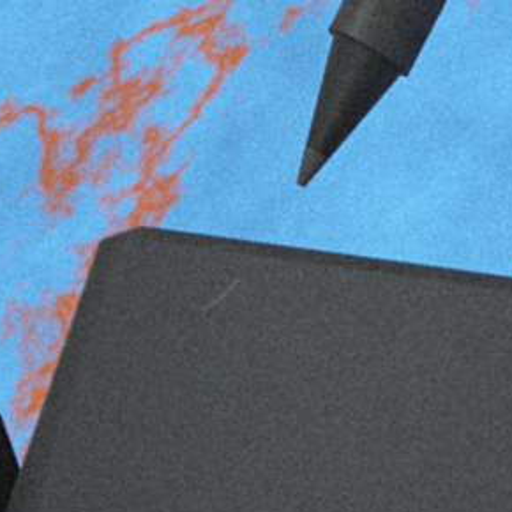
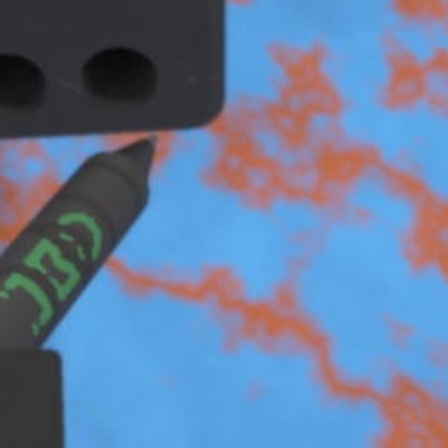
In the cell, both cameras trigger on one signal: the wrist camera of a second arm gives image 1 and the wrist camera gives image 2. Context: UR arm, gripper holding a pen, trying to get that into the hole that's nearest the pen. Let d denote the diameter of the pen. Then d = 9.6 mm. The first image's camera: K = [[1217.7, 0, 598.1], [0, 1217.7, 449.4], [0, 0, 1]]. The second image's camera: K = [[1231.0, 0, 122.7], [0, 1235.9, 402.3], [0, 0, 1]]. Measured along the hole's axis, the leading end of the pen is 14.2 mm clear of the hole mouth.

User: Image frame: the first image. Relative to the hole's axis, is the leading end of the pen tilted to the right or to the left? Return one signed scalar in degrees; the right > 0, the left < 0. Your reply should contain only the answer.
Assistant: -11
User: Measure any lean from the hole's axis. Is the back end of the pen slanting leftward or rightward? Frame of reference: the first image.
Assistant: It slants rightward.
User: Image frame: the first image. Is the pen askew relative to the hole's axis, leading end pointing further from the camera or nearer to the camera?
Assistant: further
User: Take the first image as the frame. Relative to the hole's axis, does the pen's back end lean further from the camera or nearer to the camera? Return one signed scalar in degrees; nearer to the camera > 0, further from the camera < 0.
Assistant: 22
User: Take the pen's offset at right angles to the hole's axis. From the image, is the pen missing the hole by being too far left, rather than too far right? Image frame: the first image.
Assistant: Yes
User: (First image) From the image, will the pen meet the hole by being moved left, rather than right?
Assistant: No
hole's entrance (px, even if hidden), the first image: [309, 313]
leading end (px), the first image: [300, 185]
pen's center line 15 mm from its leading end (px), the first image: [363, 62]
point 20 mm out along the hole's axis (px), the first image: [356, 148]
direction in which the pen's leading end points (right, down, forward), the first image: [-0.47, 0.88, 0.05]
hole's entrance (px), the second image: [119, 81]
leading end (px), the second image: [154, 137]
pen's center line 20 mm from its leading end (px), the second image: [102, 200]
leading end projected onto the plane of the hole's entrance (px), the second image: [151, 74]
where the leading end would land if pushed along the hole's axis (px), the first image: [264, 304]
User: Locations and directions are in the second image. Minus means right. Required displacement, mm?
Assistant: 4.7 mm
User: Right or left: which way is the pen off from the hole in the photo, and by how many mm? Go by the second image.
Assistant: Right, 4.7 mm
